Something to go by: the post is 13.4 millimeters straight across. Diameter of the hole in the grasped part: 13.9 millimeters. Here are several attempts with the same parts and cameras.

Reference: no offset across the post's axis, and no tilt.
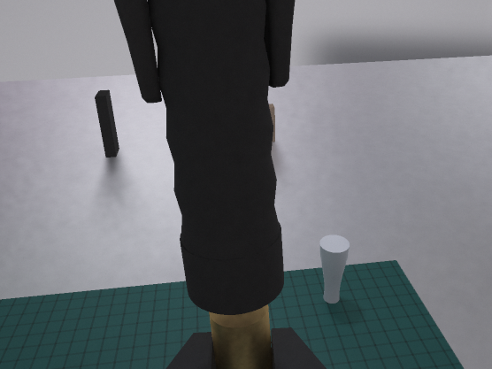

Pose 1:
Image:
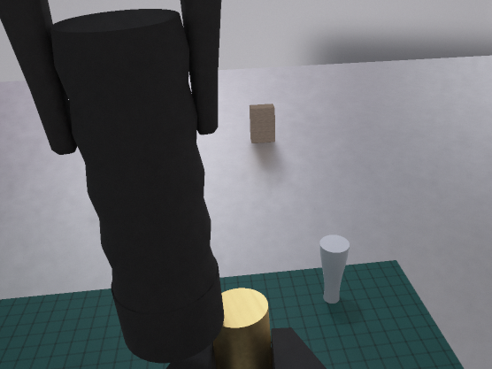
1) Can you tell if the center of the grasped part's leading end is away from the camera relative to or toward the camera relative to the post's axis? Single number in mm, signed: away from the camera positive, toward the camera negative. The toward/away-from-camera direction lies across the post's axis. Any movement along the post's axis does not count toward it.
-3

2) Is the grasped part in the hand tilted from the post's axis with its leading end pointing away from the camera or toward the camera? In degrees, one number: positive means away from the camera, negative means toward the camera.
6

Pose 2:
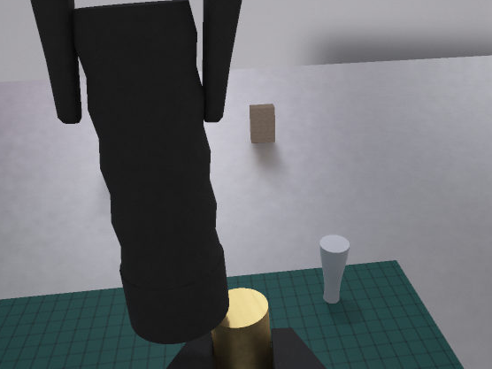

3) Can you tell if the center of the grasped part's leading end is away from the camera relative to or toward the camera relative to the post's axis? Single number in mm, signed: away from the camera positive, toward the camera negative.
-1

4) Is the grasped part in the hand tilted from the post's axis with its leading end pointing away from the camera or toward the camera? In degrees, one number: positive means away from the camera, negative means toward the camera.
0

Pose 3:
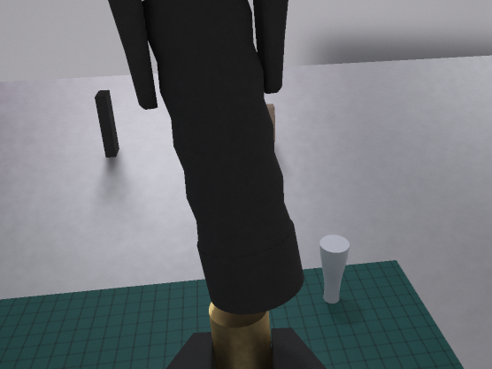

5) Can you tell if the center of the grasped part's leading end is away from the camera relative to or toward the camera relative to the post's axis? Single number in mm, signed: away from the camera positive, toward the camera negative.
1

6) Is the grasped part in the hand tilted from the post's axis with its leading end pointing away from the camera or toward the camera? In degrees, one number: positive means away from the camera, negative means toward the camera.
-6

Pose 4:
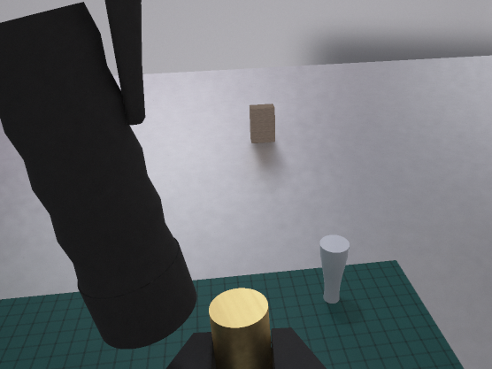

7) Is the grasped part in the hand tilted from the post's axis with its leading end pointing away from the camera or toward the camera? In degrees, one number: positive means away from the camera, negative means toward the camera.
0

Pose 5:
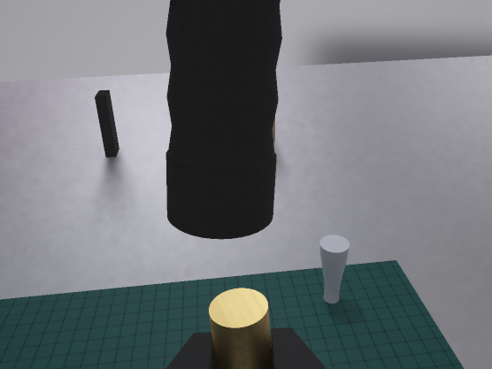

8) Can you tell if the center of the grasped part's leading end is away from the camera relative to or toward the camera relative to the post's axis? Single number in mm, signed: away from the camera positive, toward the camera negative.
-2

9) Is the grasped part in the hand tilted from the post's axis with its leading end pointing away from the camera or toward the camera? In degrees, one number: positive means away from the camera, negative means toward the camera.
-2

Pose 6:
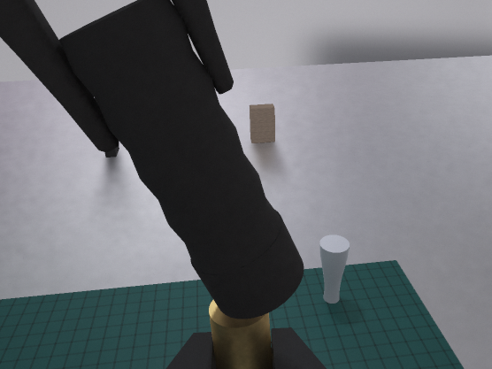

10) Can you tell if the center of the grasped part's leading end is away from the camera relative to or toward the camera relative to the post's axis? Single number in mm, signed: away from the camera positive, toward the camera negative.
1

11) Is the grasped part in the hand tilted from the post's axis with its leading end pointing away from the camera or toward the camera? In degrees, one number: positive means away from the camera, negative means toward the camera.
4

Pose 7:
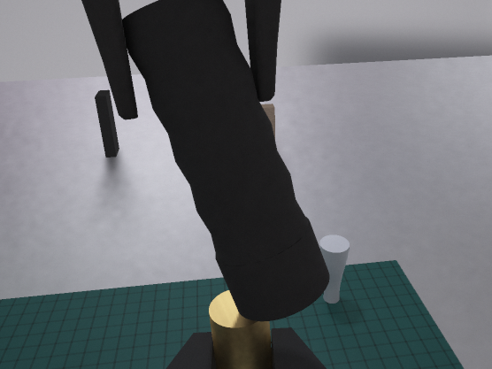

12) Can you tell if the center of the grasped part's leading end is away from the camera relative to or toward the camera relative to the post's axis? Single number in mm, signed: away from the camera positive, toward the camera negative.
-2

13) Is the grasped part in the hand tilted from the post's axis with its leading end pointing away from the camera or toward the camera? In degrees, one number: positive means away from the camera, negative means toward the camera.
-8
